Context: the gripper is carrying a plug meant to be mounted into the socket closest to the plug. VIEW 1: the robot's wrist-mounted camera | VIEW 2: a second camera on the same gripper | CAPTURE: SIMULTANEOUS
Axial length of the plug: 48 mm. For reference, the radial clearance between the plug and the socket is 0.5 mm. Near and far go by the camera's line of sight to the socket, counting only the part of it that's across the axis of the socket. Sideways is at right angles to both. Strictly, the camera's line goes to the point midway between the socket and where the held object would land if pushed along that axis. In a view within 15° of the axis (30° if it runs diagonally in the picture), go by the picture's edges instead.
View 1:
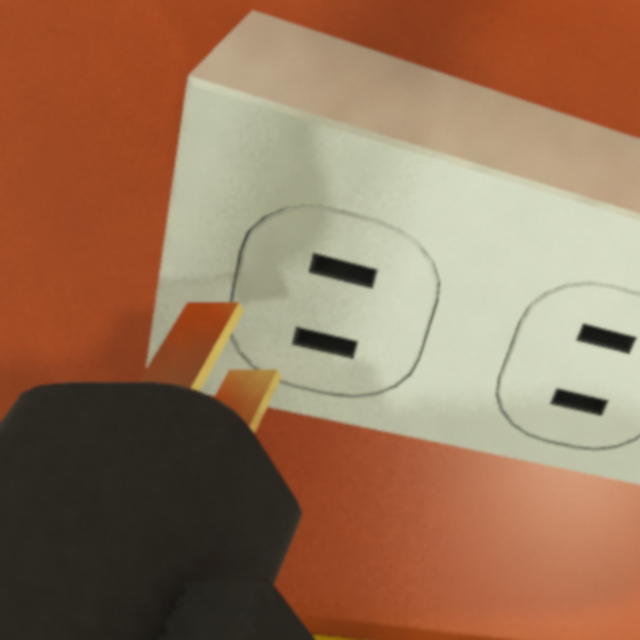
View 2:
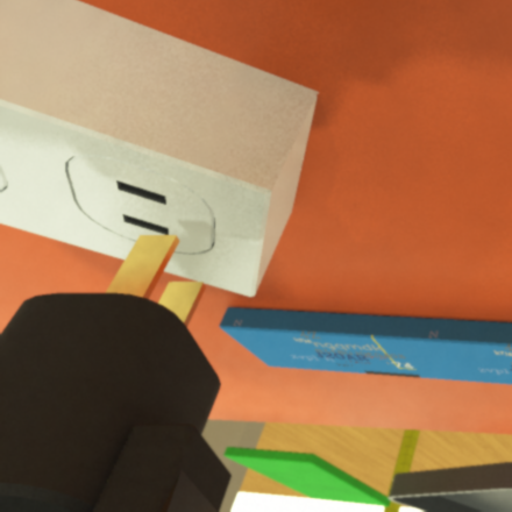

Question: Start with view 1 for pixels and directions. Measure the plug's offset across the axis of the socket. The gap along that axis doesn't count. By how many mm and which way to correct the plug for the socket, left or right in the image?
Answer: 9 mm right
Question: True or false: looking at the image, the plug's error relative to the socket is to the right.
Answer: False
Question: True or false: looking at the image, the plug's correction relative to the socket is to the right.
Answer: True
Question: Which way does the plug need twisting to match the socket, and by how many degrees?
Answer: Clockwise, 25°
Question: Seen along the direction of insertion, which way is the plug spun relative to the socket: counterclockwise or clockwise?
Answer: It's spun counterclockwise.
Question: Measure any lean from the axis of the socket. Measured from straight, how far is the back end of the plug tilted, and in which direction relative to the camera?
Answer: 13°, away from the camera
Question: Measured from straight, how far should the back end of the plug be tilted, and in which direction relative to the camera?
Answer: 13°, toward the camera
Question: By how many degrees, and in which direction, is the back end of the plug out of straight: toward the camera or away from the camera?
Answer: 13°, away from the camera
